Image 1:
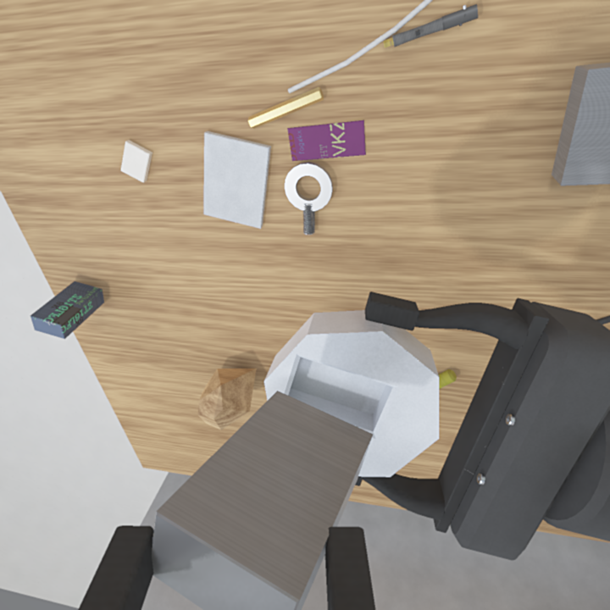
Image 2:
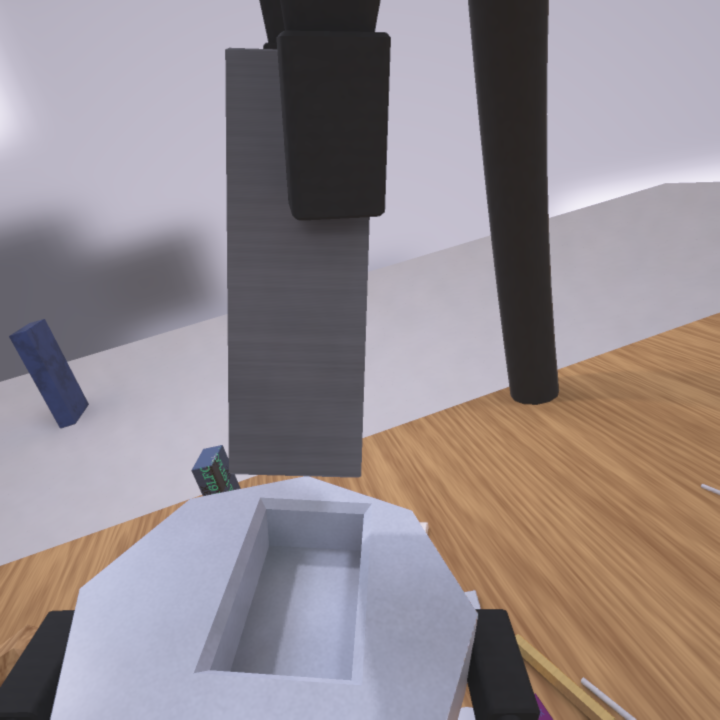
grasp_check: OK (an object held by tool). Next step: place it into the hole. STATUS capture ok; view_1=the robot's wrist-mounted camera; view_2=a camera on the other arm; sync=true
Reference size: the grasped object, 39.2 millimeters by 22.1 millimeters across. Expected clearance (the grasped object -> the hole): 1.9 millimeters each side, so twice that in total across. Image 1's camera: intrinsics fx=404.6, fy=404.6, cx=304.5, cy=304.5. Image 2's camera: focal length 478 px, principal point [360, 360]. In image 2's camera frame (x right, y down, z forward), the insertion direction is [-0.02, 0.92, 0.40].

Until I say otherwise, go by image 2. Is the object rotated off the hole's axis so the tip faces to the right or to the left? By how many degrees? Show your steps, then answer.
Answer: Tip at [307, 440]
30 mm back along its center line: [309, 295]
If it were straight, that would be at [302, 301]
The difference has a component of 8.2 px to the right
At about 5.27 px/mm, that's 8.2 / 5.27 = 1.6 mm
Its tail end leans asin(1.6 / 30) = 3° that way, so its tip points to the left
Final answer: Left, 3°

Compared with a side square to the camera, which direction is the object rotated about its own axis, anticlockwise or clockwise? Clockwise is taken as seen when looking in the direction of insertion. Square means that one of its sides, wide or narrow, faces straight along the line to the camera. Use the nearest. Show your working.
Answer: Across its tip, its midline runs from [256, 439] to [358, 442]
Square to the camera, that would run from [255, 440] to [357, 440]
So it's rolled about 6° clockwise
Final answer: Clockwise

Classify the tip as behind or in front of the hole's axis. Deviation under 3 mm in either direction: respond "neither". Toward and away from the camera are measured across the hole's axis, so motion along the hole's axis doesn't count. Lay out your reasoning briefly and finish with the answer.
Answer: Image 2: tip at [307, 440], hole at [300, 571]
Image 1: tip at [317, 434], hole at [337, 397]
Let g be the gap along the axis, d the offset away from image 2's camera, and s the offset to the right in image 2
s ≈ 2.6 mm
In image 2 it looks 24.8 mm out along the axis: 0.68 g + 0.73 d - 0.01 s = 24.8
In image 1 it looks -6.0 mm across the axis (right is positive): -1.0 d + 0.01 s = -6.0
Solving: g = 30.0 mm, d = 6.0 mm
Final answer: Behind

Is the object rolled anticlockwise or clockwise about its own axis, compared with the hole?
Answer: Anticlockwise

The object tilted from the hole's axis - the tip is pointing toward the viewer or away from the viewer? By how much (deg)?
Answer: Toward, 15°

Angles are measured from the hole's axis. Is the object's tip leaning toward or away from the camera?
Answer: It's leaning toward the camera.

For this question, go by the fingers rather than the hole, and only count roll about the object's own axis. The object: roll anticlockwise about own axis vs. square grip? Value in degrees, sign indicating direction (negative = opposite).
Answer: -13
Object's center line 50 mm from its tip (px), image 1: [250, 534]
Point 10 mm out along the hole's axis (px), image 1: [335, 410]
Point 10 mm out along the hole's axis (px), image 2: [298, 536]
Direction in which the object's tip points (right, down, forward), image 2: [-0.03, 0.99, 0.14]
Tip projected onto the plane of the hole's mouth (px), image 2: [310, 549]
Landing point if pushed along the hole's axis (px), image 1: [324, 390]

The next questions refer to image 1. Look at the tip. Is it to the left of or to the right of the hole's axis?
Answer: Left

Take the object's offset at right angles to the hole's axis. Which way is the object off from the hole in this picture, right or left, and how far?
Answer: Left, 6.1 mm
